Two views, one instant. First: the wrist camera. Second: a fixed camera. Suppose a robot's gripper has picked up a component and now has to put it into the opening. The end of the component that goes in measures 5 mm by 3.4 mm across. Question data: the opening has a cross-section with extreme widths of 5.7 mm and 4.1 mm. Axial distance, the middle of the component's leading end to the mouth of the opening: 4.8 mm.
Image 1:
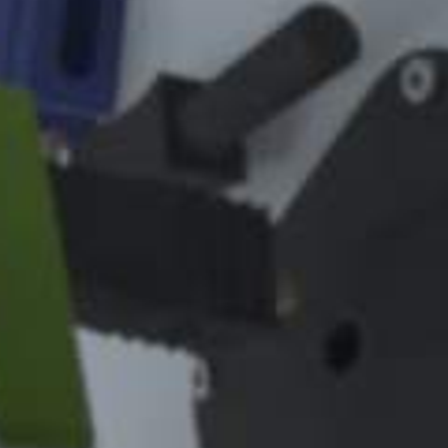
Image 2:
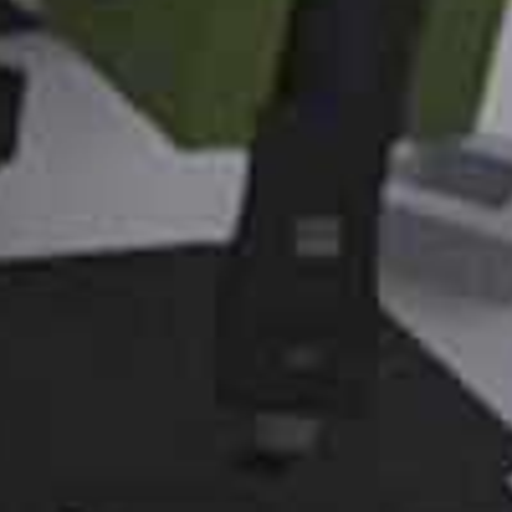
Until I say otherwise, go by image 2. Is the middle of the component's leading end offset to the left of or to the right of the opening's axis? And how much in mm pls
2.0 mm right

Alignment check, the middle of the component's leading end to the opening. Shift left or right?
Left

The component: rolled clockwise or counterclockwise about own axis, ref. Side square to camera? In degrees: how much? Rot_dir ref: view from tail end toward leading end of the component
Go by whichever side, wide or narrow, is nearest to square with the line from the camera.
Hard to tell from this view: somewhere between 20° clockwise and 25° counterclockwise. I'd look again from closer, or from another side.

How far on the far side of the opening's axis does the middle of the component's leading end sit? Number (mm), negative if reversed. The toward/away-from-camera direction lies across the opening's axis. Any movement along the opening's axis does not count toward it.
-3.8

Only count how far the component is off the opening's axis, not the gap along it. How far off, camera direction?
3.8 mm too close to the camera.

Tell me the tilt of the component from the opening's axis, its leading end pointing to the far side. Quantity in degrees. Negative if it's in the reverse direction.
3

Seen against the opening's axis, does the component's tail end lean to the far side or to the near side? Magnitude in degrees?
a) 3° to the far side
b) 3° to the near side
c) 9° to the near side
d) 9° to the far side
b

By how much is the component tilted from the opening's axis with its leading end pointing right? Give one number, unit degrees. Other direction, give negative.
4

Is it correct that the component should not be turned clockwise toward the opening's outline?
Yes
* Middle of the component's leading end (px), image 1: (281, 295)
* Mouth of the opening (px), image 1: (341, 345)
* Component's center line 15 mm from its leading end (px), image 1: (143, 261)
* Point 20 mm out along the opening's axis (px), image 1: (144, 311)
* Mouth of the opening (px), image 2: (258, 462)
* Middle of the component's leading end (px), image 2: (284, 439)
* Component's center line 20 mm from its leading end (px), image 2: (306, 248)
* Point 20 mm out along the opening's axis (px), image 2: (295, 273)
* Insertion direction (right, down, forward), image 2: [-0.04, 0.84, 0.53]
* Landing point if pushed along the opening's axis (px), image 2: (275, 484)
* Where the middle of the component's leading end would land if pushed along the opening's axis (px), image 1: (326, 303)
